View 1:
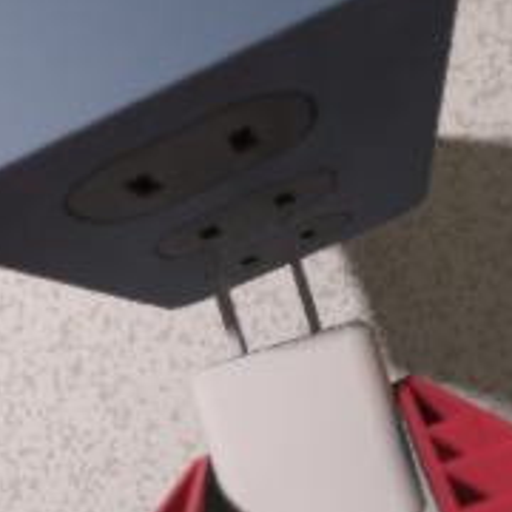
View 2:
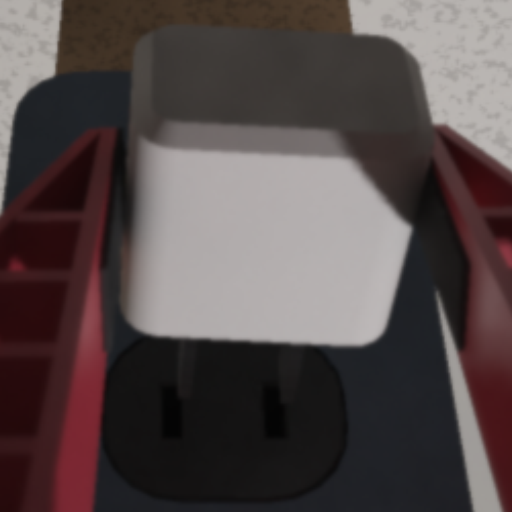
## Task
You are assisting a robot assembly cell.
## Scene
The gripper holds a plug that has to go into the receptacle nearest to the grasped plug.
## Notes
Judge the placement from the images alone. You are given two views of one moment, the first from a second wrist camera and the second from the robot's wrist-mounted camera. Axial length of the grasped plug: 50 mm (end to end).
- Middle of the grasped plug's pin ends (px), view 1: (245, 234)
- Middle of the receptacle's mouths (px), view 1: (246, 216)
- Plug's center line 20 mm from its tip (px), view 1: (282, 354)
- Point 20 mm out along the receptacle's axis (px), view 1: (294, 335)
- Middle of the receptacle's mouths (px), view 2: (223, 410)
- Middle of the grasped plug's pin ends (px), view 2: (234, 382)
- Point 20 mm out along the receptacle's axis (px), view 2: (223, 317)
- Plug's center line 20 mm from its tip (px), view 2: (251, 275)
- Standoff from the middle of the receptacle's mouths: 1.9 mm
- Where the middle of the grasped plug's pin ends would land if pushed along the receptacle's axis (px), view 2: (234, 390)
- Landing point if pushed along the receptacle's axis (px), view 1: (241, 223)

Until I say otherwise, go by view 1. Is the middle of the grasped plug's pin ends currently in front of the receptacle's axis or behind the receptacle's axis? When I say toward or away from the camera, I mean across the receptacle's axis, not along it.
Behind

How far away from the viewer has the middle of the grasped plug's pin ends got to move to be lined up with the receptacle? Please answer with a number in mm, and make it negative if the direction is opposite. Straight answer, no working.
-3.0

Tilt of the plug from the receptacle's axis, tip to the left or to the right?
Right

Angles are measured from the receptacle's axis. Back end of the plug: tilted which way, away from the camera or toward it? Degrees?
Away from the camera, 6°

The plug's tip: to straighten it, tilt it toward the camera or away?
Away, by 6°.

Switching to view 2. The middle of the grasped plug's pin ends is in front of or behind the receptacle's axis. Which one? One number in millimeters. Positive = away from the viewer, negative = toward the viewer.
2.9

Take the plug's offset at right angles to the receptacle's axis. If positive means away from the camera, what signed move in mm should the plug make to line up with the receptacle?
-2.9 mm
